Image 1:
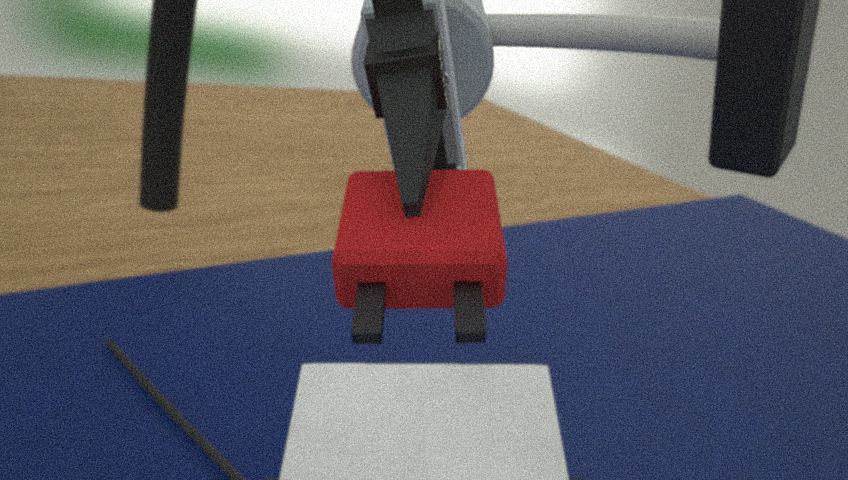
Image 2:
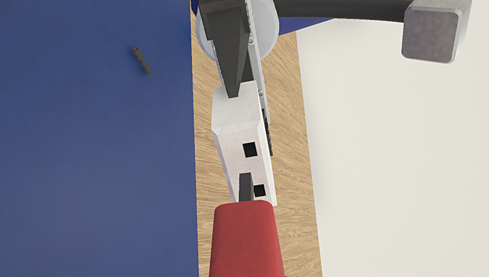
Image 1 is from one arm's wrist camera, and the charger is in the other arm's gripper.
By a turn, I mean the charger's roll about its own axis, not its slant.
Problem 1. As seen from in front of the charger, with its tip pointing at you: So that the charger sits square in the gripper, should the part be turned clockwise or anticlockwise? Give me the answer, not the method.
Anticlockwise

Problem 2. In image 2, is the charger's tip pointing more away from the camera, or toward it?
Away
